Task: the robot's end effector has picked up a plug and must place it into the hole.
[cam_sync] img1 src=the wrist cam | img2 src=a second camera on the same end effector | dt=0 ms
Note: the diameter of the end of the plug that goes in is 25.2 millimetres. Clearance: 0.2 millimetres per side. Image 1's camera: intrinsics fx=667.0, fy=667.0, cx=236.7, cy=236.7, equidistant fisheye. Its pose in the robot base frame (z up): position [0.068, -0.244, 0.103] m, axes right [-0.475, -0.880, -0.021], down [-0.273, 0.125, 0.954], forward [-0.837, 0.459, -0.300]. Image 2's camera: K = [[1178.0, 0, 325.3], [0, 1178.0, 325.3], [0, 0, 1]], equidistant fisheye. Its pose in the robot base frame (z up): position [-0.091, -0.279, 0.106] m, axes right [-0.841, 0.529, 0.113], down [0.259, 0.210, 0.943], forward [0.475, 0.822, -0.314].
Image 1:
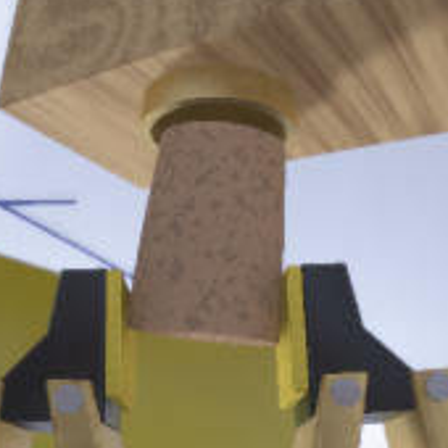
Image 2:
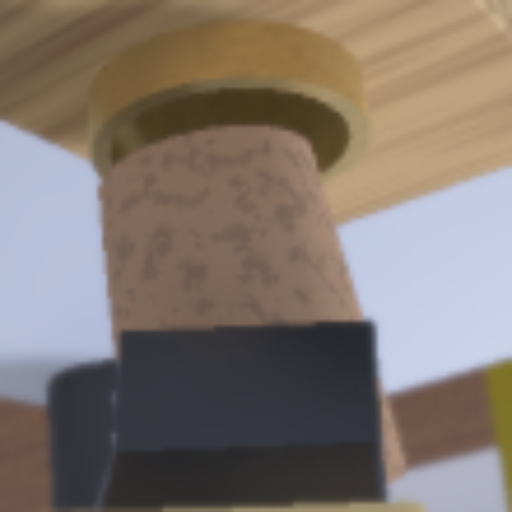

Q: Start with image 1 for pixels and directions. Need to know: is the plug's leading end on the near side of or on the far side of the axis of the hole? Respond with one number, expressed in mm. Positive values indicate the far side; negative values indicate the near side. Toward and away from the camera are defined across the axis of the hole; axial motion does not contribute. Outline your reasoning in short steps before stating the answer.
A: Image 1: leading end at [223, 144], hole at [218, 136]
Image 2: leading end at [205, 174], hole at [230, 149]
Let g be the gap along the axis, d the offset away from image 1's camera, and s the offset to the right in image 1
s ≈ 0.9 mm
In image 1 it looks 1.5 mm out along the axis: 0.9 g + 0.44 d = 1.5
In image 2 it looks -2.8 mm across the axis (right is positive): 1.0 d - 0.06 s = -2.8
Solving: g = 3.0 mm, d = -2.7 mm
Answer: -2.7
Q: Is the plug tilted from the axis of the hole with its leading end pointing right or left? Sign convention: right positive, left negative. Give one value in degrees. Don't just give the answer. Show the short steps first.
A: Leading end at [223, 144]
30 mm back along its center line: [204, 309]
If it were straight, that would be at [218, 307]
The difference has a component of 13.8 px left
At about 5.88 px/mm, that's 13.8 / 5.88 = 2.3 mm
Its tail end leans asin(2.3 / 30) = 4° that way, so its leading end points right
Answer: 4
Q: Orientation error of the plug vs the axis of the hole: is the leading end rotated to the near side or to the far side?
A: Near side
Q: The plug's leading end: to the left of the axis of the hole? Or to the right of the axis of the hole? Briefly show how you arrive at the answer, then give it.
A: Leading end at [223, 144], hole at [218, 136]
Gap along the axis ≈ 3.1 mm
Pushed straight in, it lands at [224, 129]
Its miss has a component of 4.9 px right
Scale that way ≈ 5.39 px/mm
Offset = 4.9 / 5.39 = 0.9 mm
Answer: Right
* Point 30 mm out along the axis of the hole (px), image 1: [213, 293]
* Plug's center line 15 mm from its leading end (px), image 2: [233, 310]
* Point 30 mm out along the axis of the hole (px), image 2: [256, 423]
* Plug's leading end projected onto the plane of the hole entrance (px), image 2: [203, 148]
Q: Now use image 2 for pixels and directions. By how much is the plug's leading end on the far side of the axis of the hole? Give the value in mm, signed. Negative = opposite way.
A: -0.7
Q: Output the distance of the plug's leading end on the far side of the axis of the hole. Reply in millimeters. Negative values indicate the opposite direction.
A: -0.7
